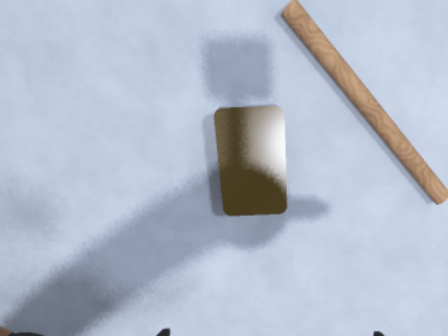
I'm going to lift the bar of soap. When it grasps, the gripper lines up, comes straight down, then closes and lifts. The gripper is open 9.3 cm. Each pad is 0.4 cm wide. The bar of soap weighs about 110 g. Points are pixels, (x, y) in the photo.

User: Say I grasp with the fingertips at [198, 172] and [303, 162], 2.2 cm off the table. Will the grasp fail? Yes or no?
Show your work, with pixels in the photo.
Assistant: Way in: clear.
The fingers overlap it by 0.5 cm from their tips.
Width at the pads: 5.8 cm
Once gripped, the pads press on it head-on.
Weight: about 110 g
Center of mass: [253, 162], 0.4 cm horizontally from the middle of where it's gripped
The pads can hold that.
Answer: No
